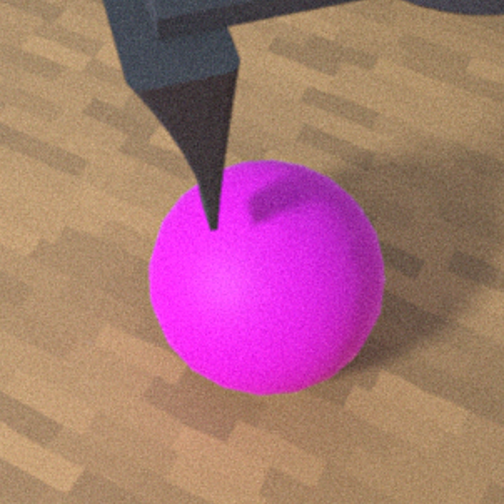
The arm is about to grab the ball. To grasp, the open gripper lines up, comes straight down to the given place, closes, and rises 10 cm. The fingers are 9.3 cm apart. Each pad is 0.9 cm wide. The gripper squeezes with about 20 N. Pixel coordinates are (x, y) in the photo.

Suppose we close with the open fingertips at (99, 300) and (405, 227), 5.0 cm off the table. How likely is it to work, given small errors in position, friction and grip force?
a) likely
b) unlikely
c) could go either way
c
